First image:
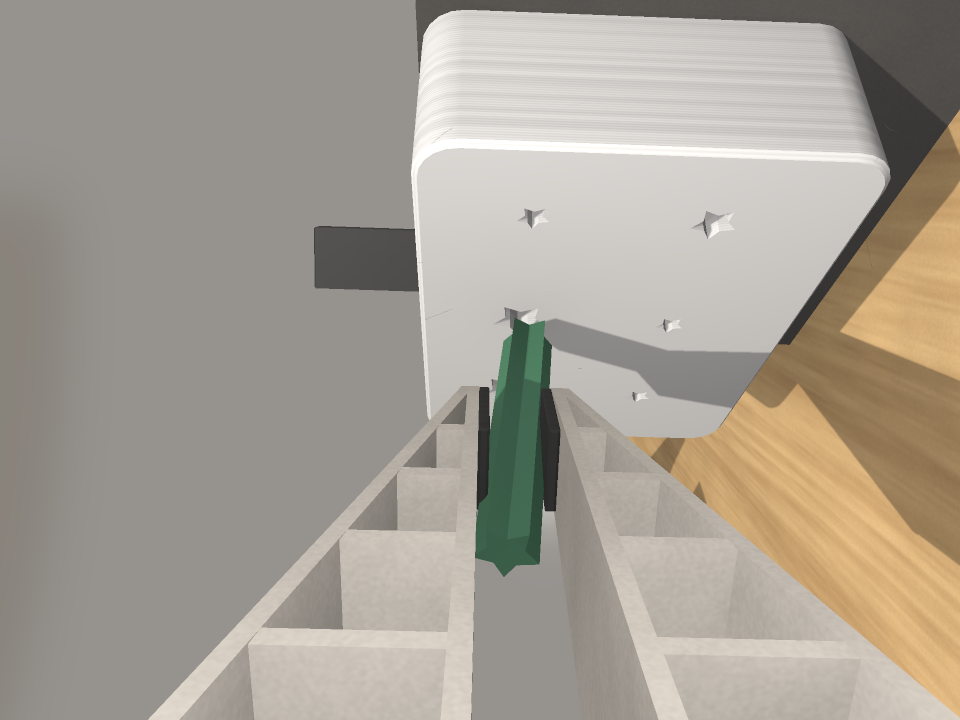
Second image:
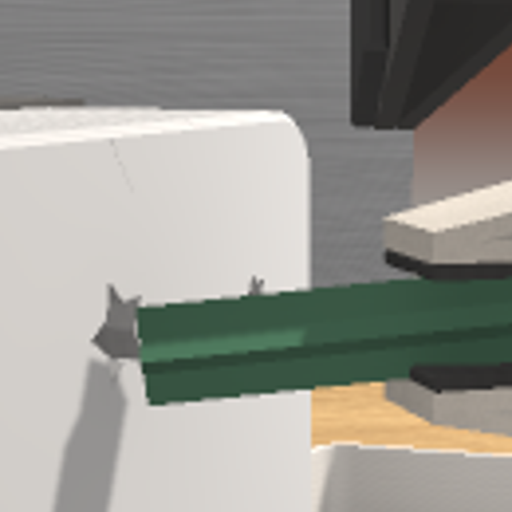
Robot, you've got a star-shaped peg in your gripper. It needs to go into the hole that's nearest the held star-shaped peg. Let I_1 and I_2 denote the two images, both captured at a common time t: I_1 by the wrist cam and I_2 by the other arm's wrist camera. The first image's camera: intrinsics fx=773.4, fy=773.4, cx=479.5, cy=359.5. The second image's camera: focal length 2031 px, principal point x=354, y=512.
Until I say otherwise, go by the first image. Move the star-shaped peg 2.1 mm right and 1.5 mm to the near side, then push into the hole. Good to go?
Not yet. That move goes the wrong way. Tilt the star-shaped peg's tail end 4° right and 25° to the far side, pivoting on its leading end. Shift the star-shaped peg 2.1 mm left and 1.5 mm to the near side. Then push it straight in.
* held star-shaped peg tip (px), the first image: x=528, y=336
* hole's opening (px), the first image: x=519, y=320
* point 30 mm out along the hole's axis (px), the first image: x=520, y=429
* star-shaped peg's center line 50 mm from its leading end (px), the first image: x=514, y=474
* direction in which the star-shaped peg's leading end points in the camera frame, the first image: [0.11, -0.57, 0.82]
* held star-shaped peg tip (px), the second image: x=142, y=354
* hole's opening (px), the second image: x=119, y=333
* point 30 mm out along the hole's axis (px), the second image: x=344, y=348
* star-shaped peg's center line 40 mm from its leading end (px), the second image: x=468, y=320
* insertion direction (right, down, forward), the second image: [-0.92, -0.09, 0.37]
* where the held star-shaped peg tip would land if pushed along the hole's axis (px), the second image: x=115, y=352
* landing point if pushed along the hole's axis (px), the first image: x=528, y=323
